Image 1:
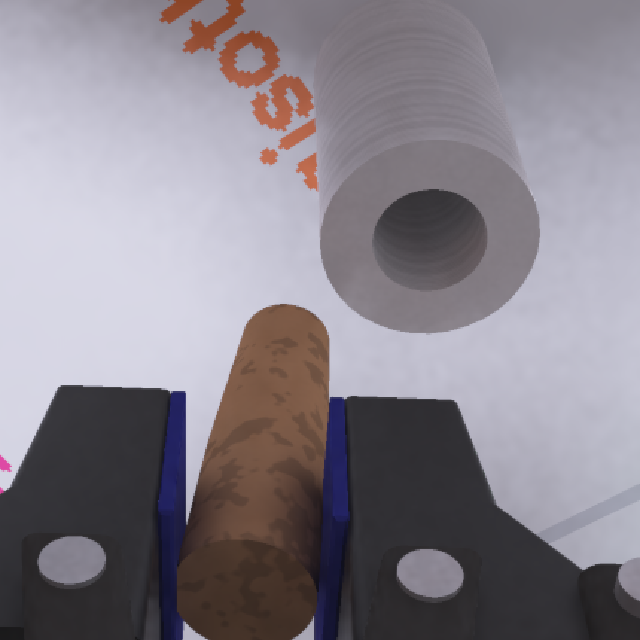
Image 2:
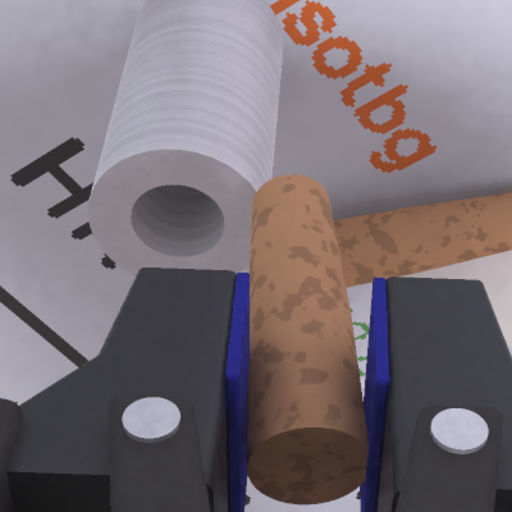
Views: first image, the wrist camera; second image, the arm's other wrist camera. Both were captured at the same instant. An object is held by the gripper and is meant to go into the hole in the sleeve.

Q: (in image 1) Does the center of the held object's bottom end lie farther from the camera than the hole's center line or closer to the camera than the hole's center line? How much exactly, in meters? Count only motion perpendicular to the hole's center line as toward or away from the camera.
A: 0.0066 m farther
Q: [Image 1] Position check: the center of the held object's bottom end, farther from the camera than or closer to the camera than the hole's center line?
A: farther
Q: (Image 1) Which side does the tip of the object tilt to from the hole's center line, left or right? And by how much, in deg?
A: 5° right
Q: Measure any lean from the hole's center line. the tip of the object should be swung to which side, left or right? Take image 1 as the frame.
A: left
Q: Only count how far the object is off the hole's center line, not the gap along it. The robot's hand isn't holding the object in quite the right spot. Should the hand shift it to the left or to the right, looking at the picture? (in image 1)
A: It should shift it to the right.
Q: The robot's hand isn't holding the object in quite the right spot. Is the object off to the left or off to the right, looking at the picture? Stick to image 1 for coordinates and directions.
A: It's off to the left.
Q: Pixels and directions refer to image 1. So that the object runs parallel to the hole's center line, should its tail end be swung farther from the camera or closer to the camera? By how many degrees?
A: 1° farther
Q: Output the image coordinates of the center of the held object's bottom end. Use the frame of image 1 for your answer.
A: [285, 341]
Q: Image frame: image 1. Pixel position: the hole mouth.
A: [429, 241]
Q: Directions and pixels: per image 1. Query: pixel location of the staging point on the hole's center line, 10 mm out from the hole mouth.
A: [438, 291]
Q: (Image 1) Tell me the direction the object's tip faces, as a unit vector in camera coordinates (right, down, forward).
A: [0.09, -0.56, 0.83]
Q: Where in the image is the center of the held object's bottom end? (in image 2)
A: [291, 204]
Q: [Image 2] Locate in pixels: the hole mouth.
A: [177, 221]
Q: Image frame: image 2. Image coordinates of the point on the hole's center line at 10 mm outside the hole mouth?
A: [168, 275]
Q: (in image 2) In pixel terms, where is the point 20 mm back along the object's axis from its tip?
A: [299, 326]
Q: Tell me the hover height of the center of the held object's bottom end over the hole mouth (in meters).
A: 0.0064
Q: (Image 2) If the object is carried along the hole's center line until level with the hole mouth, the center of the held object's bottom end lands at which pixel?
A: [293, 171]
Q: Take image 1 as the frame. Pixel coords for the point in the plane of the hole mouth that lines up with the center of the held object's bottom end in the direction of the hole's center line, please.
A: [285, 309]
